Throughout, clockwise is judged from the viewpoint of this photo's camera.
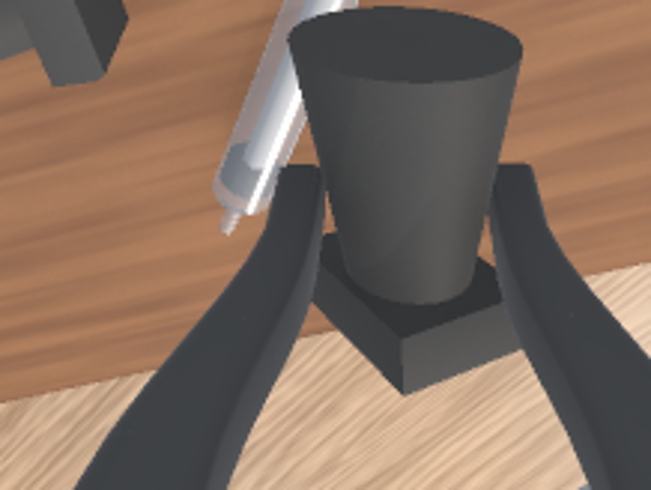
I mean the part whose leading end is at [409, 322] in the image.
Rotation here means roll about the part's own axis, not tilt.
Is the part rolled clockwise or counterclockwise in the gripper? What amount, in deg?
31.1 degrees counterclockwise
